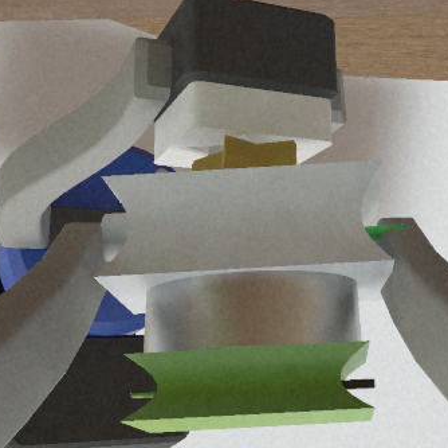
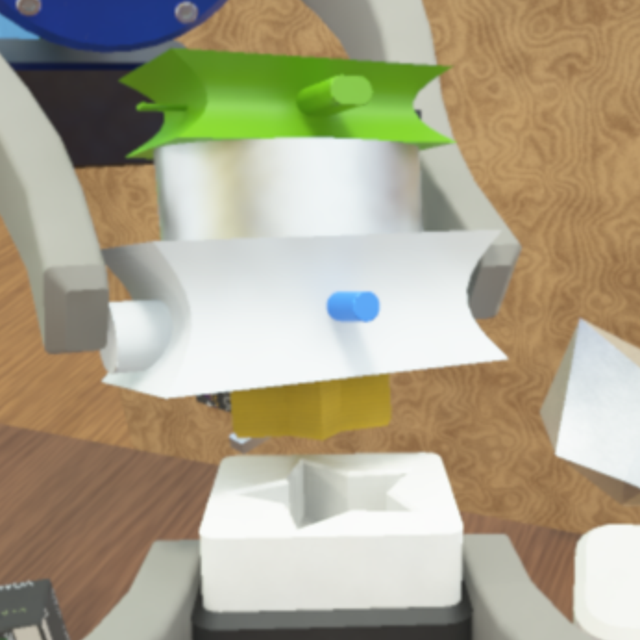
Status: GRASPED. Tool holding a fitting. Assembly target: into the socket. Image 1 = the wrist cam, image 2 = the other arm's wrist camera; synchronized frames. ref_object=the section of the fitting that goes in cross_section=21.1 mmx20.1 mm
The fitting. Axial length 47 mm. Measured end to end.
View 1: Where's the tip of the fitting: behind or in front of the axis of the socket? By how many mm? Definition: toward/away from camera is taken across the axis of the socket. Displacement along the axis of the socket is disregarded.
in front, 12.7 mm

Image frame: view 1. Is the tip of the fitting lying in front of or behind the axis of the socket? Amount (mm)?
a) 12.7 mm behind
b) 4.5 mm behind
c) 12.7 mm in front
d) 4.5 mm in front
c
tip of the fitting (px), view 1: [250, 156]

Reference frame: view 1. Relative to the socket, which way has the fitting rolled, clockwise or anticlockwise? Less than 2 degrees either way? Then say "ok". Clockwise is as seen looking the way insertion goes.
anticlockwise

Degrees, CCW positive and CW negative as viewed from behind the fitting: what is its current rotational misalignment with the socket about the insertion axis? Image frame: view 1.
28°
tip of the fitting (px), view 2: [310, 428]
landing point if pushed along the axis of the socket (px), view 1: [250, 135]
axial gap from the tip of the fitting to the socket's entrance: 4.3 mm
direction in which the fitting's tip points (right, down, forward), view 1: [-0.05, -0.89, 0.45]
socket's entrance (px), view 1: [240, 153]
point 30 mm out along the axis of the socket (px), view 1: [240, 302]
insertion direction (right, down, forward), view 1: [-0.03, -0.95, 0.31]
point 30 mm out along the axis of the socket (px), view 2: [329, 249]
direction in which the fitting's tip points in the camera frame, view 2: [0.05, 0.99, 0.13]
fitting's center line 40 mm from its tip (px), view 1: [253, 378]
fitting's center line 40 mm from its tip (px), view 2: [290, 125]

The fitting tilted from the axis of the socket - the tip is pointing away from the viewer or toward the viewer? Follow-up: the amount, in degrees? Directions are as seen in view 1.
away, 9 degrees

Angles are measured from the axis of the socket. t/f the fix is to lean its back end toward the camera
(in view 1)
false
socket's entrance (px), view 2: [331, 490]
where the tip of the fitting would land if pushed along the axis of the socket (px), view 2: [310, 458]

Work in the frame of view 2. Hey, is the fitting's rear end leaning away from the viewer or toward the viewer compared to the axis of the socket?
away

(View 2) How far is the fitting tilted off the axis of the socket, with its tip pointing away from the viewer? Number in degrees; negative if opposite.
-8
